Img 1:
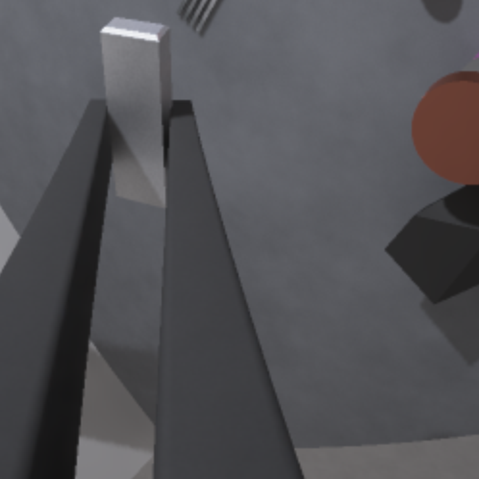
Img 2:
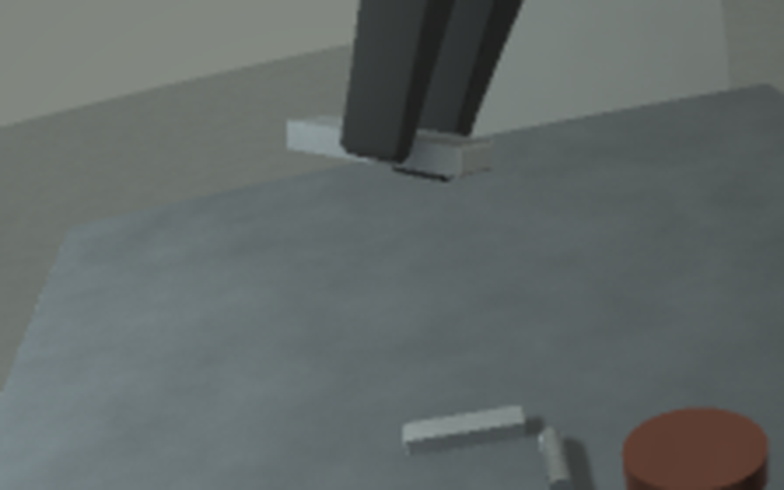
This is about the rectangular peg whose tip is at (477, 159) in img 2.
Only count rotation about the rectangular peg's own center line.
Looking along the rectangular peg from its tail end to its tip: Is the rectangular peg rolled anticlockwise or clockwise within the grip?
clockwise
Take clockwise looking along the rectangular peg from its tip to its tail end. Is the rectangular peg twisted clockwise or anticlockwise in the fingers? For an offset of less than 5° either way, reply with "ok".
anticlockwise
